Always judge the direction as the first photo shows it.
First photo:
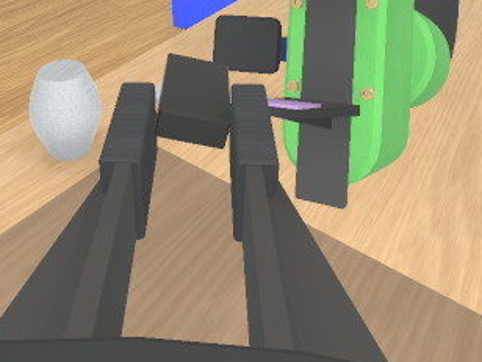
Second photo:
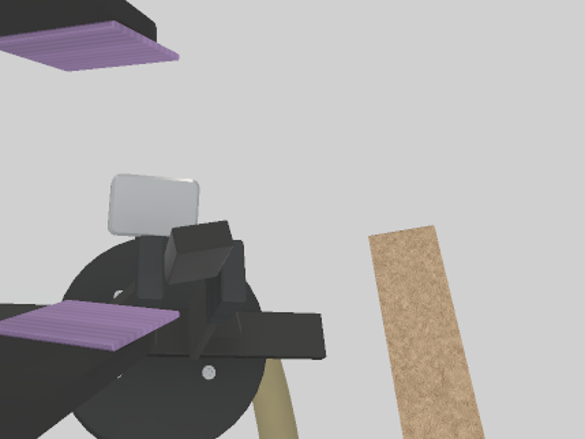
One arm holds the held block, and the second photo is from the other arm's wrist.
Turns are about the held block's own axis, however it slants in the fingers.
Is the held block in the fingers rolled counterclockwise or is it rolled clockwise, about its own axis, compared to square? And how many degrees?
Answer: clockwise, 12°
